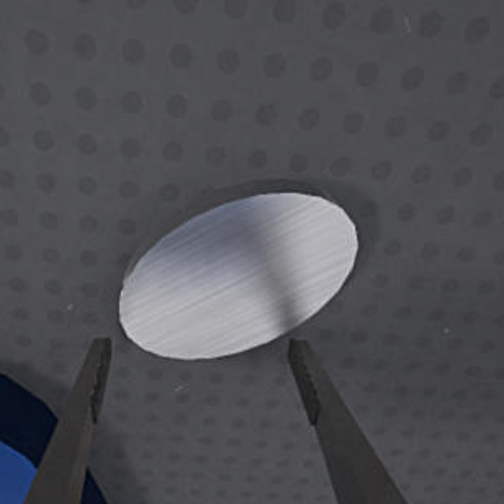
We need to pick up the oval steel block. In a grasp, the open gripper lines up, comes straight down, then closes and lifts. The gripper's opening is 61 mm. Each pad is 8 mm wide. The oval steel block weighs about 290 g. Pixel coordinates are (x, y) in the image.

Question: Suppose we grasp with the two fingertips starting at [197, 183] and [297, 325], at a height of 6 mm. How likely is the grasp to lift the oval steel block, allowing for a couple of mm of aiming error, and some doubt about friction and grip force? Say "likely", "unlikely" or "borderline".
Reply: likely
